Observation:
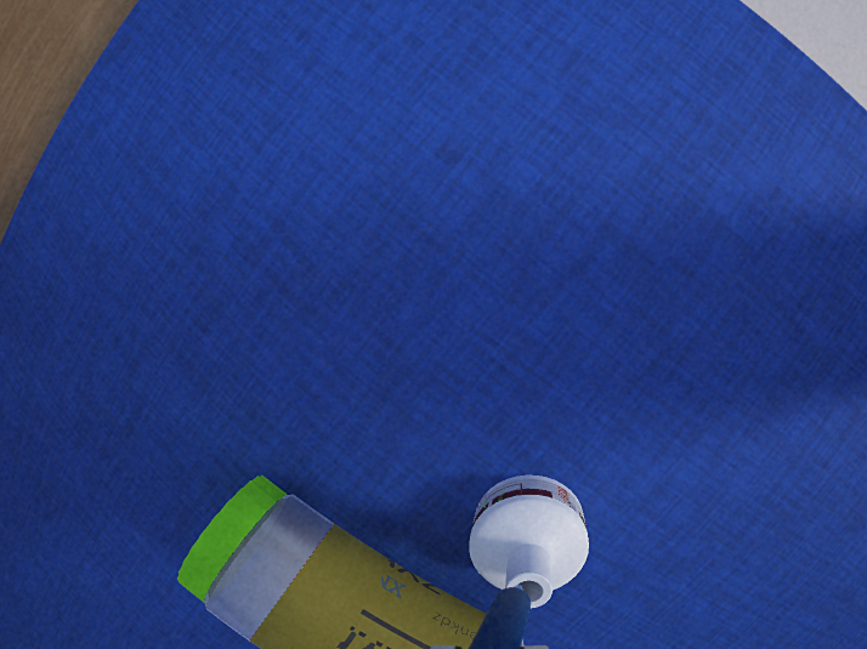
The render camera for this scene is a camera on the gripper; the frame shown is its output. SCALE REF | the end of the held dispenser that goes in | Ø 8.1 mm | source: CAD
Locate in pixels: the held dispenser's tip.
(518, 586)
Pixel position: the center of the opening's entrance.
(528, 591)
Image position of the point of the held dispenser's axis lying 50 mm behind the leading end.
(497, 641)
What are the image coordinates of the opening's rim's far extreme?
(528, 602)
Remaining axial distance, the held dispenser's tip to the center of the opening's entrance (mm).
2 mm
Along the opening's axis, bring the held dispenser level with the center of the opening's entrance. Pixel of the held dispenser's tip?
(519, 582)
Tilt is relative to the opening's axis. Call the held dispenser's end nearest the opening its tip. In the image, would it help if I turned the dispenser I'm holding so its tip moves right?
No
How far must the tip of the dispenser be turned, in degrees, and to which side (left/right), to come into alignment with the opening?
4.3 degrees, left
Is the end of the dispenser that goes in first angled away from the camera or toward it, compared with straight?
away
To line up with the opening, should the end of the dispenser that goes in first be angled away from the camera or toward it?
toward
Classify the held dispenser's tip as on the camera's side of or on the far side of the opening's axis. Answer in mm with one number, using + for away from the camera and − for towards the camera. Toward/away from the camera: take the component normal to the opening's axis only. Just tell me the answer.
-4
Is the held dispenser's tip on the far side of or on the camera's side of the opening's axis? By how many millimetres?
camera's side, 4 mm
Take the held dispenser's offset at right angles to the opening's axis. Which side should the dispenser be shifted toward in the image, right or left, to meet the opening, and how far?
Right, 3 mm
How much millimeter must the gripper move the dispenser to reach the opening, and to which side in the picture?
3 mm to the right
